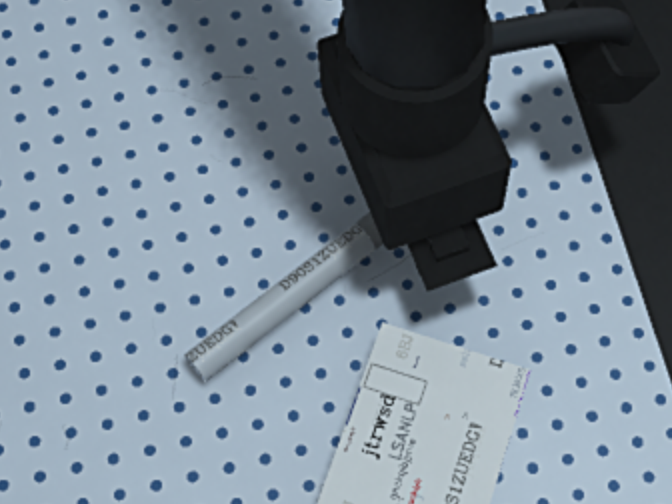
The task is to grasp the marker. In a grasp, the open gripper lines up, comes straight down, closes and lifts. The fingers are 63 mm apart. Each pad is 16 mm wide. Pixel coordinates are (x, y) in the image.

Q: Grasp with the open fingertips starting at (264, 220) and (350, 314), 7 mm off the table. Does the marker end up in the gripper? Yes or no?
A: Yes
